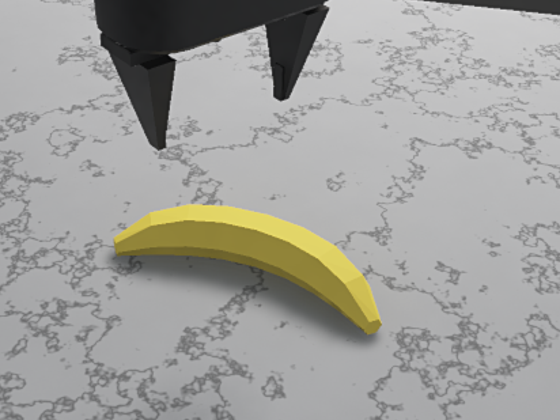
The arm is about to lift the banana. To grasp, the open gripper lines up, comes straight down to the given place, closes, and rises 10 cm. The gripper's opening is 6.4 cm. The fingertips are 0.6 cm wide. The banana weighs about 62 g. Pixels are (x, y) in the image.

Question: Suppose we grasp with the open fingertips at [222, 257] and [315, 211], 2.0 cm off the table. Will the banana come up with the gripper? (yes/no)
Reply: no
